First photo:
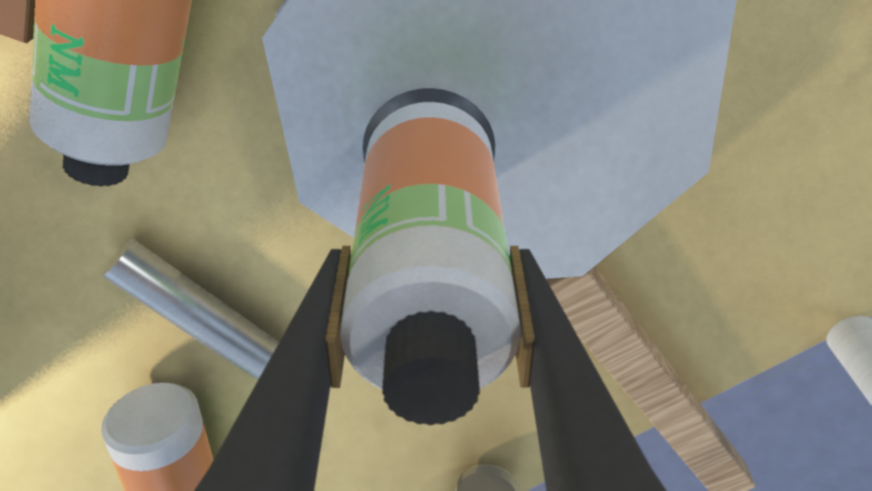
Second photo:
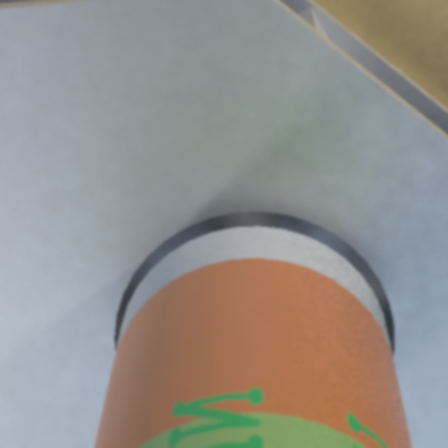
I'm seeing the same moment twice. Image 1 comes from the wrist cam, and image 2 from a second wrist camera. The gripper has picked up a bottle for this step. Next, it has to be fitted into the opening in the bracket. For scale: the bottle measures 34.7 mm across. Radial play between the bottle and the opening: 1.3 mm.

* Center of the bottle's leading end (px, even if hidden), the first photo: (429, 157)
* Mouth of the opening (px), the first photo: (429, 150)
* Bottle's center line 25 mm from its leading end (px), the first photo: (429, 205)
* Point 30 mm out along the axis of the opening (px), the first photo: (429, 208)
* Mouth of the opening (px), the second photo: (254, 342)
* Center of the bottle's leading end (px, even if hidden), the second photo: (254, 343)
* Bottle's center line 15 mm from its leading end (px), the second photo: (253, 406)
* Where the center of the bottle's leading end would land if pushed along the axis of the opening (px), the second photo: (254, 335)
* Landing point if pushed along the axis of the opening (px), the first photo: (429, 153)
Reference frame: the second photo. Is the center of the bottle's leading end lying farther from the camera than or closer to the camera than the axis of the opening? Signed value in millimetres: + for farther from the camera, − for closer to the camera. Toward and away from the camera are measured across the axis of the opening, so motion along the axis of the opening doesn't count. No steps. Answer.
-0.9
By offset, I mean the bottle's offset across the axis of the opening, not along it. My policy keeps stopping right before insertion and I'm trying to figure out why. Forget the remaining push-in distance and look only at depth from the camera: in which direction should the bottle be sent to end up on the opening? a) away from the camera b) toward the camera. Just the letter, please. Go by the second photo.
a
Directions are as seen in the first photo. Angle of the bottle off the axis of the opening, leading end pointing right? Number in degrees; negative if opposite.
-0.2
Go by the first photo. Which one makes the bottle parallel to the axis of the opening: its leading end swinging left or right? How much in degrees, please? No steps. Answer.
0.2 degrees right
